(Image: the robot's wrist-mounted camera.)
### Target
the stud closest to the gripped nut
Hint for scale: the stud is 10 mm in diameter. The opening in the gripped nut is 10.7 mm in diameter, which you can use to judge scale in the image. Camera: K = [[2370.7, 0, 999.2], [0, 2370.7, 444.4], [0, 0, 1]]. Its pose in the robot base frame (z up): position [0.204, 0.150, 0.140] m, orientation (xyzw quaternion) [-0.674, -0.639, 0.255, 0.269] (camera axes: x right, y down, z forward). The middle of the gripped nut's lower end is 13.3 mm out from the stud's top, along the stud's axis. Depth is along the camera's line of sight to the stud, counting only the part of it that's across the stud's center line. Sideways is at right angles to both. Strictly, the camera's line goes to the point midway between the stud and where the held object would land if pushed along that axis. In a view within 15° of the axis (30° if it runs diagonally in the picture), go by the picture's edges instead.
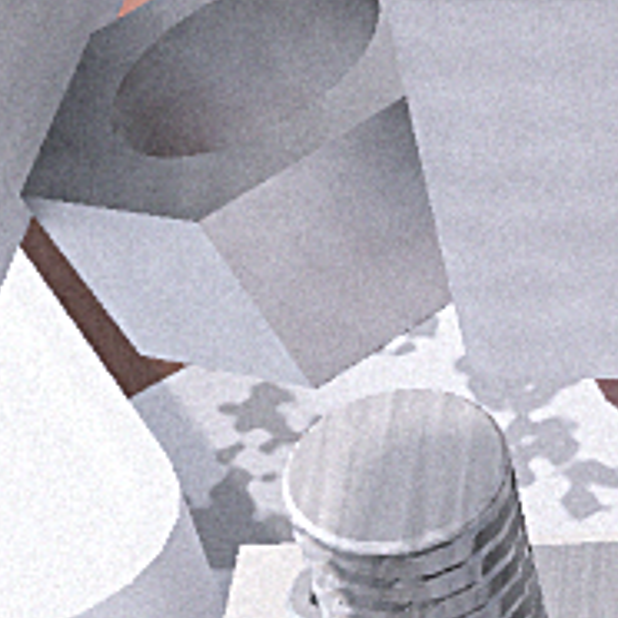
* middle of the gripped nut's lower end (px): (354, 230)
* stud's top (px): (395, 463)
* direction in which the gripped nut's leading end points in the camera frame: [0.28, 0.67, 0.69]
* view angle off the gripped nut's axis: 58 deg
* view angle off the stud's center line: 45 deg
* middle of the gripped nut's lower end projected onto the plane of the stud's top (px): (415, 464)
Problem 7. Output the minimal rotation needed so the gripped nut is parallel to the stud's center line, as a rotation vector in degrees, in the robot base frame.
[-16, 1, 0]
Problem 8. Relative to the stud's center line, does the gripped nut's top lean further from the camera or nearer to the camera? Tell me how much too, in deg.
further, 6 deg
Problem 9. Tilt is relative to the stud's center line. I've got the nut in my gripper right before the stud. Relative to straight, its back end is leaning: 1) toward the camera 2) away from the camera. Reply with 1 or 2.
2
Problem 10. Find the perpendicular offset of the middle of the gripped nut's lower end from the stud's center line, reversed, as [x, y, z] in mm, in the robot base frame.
[-0.1, -0.9, 0.0]
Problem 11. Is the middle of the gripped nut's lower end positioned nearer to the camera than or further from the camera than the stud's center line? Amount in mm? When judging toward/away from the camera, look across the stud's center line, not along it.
nearer, 0.4 mm
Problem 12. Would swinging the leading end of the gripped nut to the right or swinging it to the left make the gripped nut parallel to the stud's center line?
left
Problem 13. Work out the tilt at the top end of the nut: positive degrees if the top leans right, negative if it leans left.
-15°
